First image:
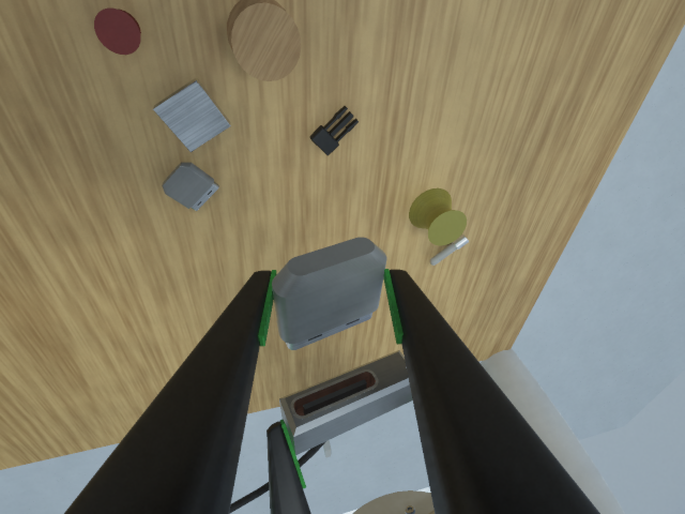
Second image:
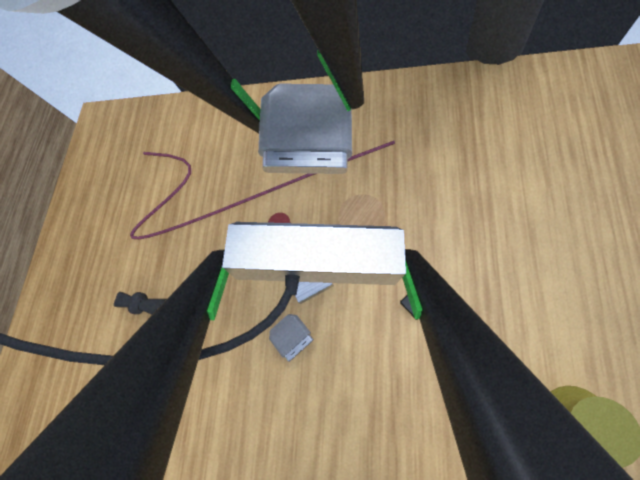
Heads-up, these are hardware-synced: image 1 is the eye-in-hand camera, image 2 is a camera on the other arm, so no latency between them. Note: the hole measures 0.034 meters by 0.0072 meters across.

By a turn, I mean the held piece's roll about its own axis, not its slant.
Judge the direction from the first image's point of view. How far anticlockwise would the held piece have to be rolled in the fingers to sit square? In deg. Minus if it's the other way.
-26.0

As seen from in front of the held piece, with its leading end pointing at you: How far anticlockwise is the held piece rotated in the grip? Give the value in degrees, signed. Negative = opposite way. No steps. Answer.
-26.0
